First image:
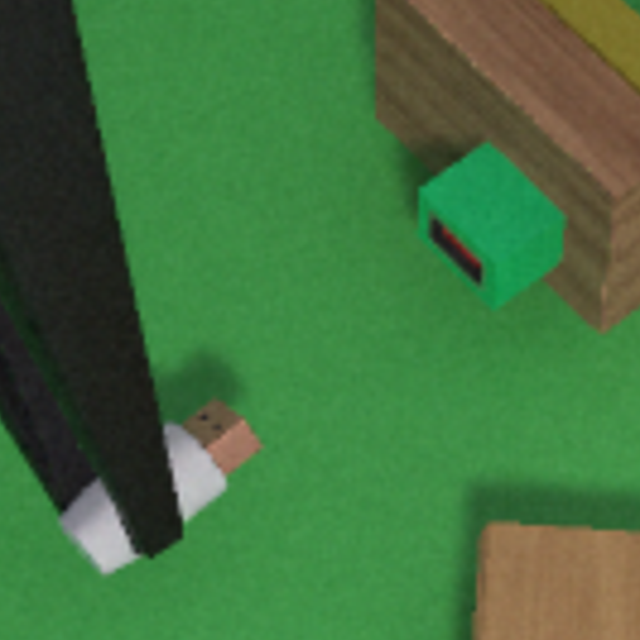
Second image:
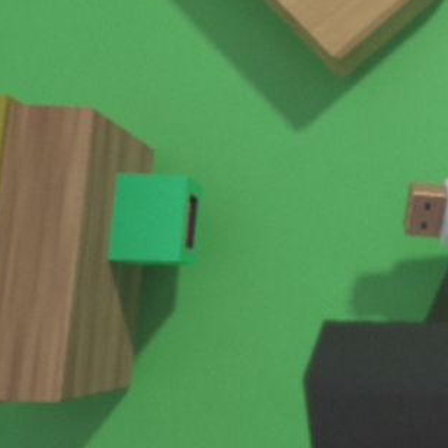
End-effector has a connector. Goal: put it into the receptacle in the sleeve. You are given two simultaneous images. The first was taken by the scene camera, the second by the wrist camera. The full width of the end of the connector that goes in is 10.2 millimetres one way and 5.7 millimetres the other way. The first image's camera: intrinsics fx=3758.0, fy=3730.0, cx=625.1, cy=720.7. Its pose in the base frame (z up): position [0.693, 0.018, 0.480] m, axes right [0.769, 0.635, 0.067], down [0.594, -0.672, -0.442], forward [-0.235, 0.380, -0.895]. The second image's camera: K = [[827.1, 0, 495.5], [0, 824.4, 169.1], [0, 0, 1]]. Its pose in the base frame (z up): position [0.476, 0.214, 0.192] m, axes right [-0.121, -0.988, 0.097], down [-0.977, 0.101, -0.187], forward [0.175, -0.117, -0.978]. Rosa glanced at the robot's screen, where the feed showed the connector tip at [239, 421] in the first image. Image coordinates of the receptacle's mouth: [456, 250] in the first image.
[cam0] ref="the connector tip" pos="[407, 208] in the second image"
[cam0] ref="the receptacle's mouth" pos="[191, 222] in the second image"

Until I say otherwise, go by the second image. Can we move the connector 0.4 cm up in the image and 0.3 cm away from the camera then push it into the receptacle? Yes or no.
No. That move goes the wrong way. Tilt the connector's rear end 2.8° up in the image and 10.1° towards the camera, pivoting on its tip. Turn it 36.0° clockwise, as seen from its rear end. Move the connector 0.4 cm down in the image and 0.3 cm away from the camera. Then slide it straight in.
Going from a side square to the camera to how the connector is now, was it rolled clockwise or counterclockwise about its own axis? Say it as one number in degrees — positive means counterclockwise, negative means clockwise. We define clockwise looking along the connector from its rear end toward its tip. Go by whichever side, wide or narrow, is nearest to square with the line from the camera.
27.7
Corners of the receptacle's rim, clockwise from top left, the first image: [432, 214], [481, 262], [480, 286], [431, 238]
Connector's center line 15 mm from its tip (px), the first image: [157, 487]
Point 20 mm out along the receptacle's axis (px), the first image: [351, 324]
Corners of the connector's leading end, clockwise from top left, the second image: [410, 180], [413, 192], [405, 236], [402, 222]
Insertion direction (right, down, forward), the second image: [-1.00, -0.04, -0.09]
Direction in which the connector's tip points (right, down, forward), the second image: [-0.96, -0.10, -0.26]
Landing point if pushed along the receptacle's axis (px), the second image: [188, 200]
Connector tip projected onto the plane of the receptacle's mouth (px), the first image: [474, 254]
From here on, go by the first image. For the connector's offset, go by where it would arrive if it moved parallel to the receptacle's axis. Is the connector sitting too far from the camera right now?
No
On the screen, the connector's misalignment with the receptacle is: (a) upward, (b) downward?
(b) downward
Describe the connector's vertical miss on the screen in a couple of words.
Too far down
